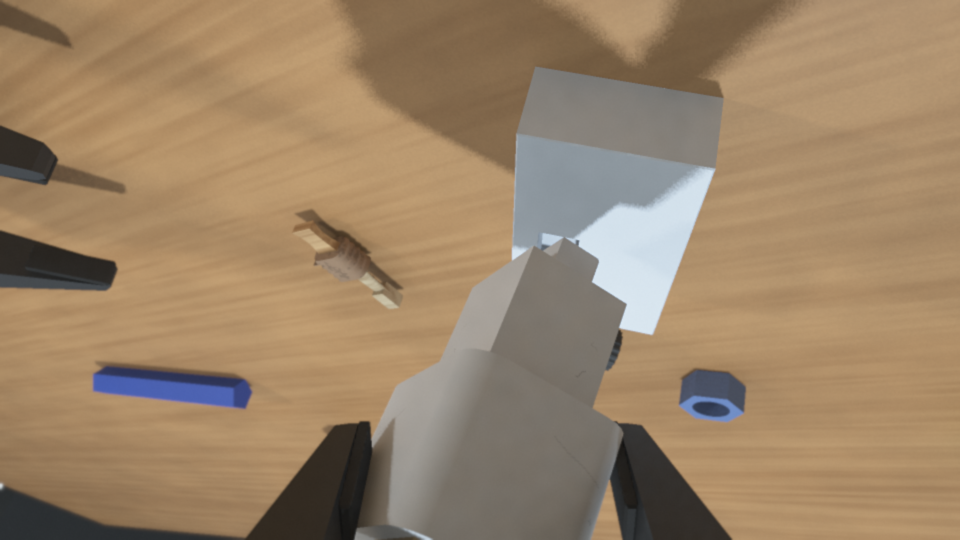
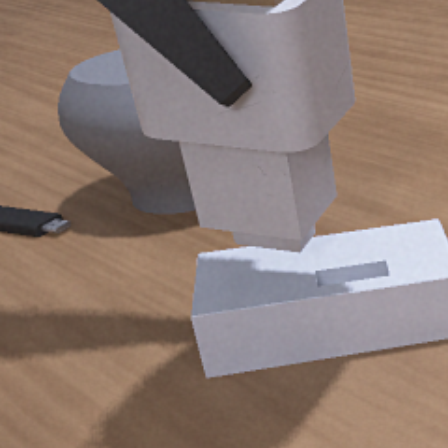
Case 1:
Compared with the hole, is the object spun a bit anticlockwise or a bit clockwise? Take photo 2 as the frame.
clockwise

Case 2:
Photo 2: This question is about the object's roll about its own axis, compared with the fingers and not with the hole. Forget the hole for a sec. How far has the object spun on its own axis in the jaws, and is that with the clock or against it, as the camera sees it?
28 degrees with the clock

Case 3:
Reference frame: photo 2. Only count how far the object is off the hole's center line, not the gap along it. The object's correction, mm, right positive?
19.6 mm

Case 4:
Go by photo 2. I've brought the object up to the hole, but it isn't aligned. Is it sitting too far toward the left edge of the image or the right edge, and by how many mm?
The left edge, 19.6 mm

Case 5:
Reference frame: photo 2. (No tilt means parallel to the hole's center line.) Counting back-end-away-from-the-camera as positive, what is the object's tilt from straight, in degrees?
-7 degrees

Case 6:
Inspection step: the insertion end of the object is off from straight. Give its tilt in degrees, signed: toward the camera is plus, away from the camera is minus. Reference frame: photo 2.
-7°
